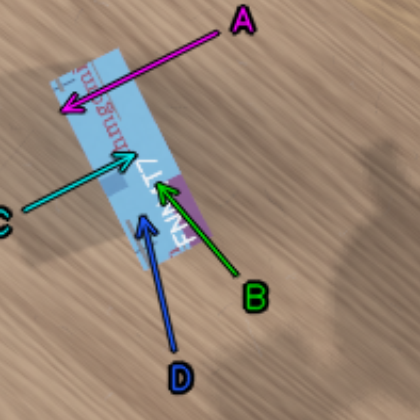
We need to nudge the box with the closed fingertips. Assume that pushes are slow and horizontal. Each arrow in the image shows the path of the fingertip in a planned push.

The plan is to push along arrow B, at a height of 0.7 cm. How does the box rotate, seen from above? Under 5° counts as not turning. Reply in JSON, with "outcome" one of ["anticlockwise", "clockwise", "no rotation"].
{"outcome": "no rotation"}
